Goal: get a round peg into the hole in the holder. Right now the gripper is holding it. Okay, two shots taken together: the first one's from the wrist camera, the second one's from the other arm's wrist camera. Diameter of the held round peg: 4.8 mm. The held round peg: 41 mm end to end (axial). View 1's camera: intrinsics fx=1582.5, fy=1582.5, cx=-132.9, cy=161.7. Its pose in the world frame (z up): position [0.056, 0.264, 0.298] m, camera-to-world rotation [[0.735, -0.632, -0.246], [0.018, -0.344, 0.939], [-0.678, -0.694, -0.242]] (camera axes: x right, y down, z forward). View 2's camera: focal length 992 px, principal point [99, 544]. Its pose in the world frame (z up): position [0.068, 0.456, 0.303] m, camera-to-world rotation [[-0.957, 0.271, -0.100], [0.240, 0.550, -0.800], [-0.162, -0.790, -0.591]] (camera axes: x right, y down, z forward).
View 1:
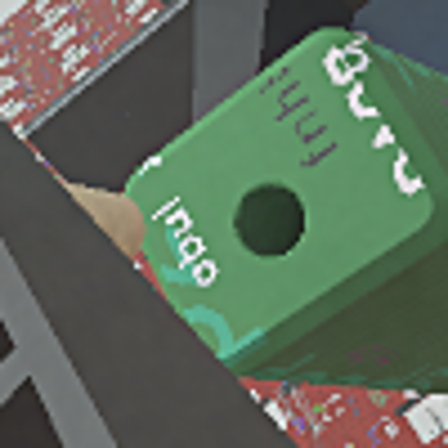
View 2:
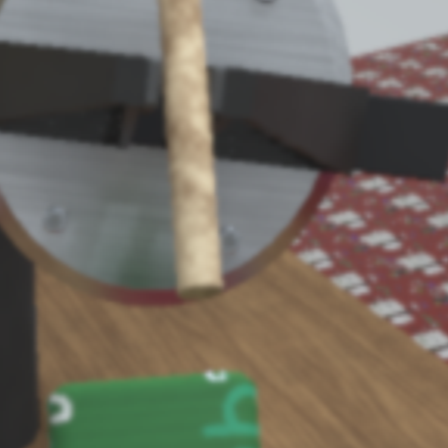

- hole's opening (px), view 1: [269, 221]
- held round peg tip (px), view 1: [112, 231]
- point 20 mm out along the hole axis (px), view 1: [103, 182]
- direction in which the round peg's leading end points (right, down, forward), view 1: [0.67, 0.14, 0.73]
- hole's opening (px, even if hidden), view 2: [157, 398]
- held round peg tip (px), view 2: [200, 292]
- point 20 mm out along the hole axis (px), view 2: [145, 221]
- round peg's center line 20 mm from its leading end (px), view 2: [187, 117]
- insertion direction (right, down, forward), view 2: [0.06, 0.99, -0.11]
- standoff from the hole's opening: 10.9 mm
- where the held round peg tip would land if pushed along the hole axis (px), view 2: [207, 391]
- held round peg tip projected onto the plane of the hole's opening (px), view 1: [200, 248]
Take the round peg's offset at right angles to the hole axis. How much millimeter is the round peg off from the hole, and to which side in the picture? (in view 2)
5.4 mm to the right
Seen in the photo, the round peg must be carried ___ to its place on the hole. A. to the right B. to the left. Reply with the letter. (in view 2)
B
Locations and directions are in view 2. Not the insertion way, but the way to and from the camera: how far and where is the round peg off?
1.1 mm too close to the camera
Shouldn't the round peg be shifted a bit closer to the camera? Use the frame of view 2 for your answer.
No
